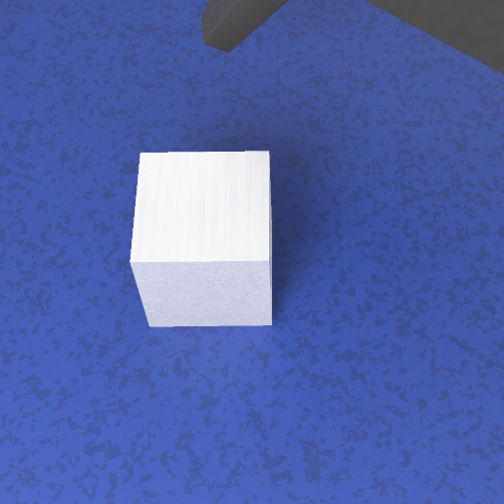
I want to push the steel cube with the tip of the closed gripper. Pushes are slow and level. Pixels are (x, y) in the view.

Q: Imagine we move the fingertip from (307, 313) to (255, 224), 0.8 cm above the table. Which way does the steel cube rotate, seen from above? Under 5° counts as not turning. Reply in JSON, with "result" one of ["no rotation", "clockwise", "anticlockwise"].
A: {"result": "anticlockwise"}
